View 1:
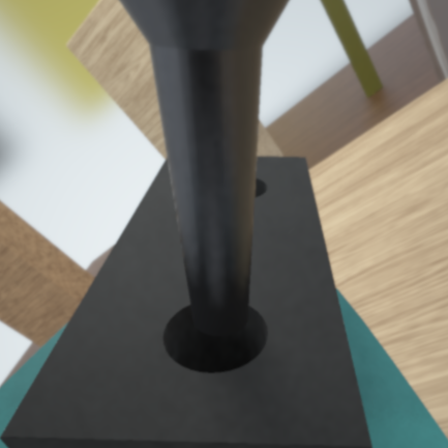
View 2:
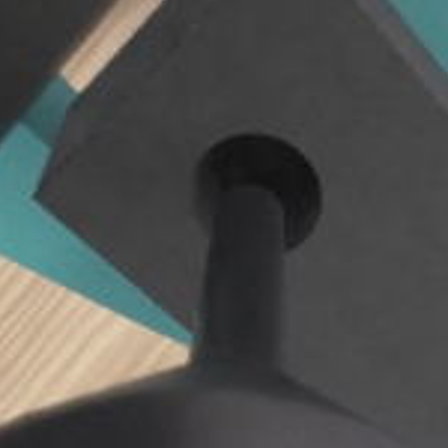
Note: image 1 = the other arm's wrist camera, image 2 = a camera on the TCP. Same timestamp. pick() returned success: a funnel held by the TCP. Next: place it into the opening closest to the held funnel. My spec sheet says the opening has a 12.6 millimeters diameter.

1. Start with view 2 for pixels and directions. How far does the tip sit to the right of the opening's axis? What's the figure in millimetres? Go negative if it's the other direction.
0
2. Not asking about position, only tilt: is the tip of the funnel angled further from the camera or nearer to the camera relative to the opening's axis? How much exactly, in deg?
nearer, 1°
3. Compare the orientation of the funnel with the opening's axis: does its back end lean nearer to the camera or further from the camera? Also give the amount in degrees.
further, 1°
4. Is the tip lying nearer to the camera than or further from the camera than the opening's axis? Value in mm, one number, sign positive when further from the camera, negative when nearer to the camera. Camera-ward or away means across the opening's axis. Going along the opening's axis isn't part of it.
1
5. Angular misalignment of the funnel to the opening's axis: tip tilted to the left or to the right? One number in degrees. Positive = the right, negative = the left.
-1
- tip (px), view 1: [220, 316]
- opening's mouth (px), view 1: [216, 331]
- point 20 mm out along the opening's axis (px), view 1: [202, 163]
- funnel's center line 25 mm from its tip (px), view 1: [207, 56]
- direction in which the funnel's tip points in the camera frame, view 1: [-0.03, 0.77, 0.64]
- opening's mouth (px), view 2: [256, 199]
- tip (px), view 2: [249, 217]
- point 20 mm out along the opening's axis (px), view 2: [241, 321]
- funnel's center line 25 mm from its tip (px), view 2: [234, 389]
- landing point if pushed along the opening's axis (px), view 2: [251, 204]
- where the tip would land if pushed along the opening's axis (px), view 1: [221, 331]
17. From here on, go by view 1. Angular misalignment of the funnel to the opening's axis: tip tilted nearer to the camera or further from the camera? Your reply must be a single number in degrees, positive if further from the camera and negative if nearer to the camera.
-1
